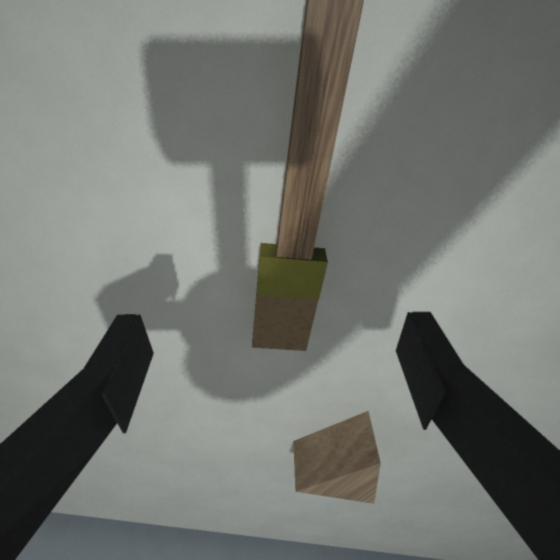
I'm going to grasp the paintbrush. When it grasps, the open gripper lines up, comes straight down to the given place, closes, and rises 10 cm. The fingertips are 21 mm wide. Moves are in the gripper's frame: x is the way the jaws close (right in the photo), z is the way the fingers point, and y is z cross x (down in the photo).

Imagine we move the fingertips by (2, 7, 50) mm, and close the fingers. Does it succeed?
No

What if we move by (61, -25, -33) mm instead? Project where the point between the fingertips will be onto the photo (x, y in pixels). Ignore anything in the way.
(517, 359)
